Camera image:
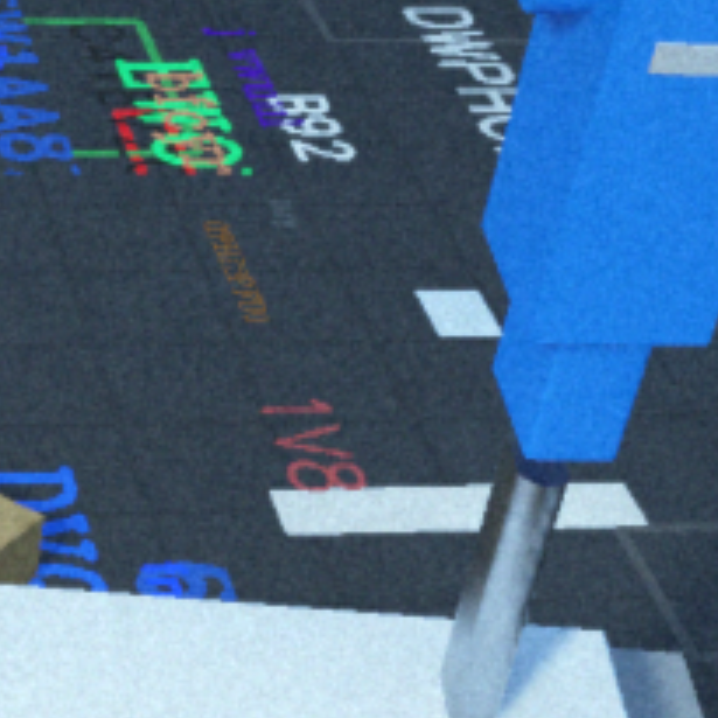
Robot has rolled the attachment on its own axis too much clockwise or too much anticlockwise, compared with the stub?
anticlockwise
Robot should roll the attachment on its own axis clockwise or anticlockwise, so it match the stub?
clockwise
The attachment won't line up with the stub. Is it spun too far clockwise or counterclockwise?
It's spun 5° too far counterclockwise.
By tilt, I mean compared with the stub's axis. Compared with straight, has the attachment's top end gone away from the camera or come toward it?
Toward
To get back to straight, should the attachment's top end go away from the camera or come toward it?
Away
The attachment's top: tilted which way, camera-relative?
Toward the camera.
